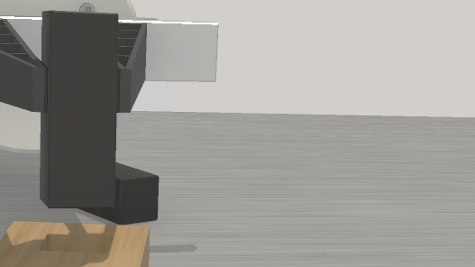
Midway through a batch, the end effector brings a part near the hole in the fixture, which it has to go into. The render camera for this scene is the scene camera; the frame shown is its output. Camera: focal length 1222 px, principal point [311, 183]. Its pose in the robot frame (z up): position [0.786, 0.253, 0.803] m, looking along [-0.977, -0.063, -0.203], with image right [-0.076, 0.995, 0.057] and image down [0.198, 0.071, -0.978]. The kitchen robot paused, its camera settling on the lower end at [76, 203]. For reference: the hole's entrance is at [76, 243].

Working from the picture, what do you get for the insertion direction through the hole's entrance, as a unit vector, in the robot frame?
[0.00, 0.00, -1.00]
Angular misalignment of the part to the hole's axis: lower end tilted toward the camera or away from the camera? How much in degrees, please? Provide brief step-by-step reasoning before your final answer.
If it were straight, the part would be seen about 77° from end-on
It's seen about 82° from end-on
Its rear end leans 82 - 77 = 5° away from the camera, so its lower end points toward the camera
Answer: toward, 5°
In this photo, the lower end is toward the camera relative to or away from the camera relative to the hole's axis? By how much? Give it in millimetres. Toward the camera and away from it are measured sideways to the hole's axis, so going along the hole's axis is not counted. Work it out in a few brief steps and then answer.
Lower end at [76, 203], hole at [76, 243]
Gap along the axis ≈ 10.6 mm
Pushed straight in, it lands at [75, 243]
Its miss has a component of 0.8 px toward the camera
Scale that way ≈ 1.0 px/mm
Offset = 0.8 / 1.0 = 0.8 mm
Answer: toward, 0.8 mm
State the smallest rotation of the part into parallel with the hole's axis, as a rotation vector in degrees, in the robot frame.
[-1, 5, 0]
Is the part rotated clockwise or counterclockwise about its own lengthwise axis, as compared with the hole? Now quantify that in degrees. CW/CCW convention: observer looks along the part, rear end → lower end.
counterclockwise, 15°
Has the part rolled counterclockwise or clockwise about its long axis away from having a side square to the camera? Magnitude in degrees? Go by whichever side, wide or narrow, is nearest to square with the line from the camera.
counterclockwise, 9°
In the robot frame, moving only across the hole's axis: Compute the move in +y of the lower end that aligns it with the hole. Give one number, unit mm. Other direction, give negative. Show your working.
Move right ≈ 0.2 mm, along [-0.25, 0.97, 0.00]
Move away from the camera ≈ 0.8 mm, along [-0.97, -0.25, 0.00]
y: 0.2 × 0.97 + 0.8 × -0.25 = 0.0 mm
Answer: 0.0
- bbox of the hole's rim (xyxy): [37, 233, 113, 253]
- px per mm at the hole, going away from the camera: 1.0
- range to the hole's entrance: 32.3 cm
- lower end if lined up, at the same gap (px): [77, 203]
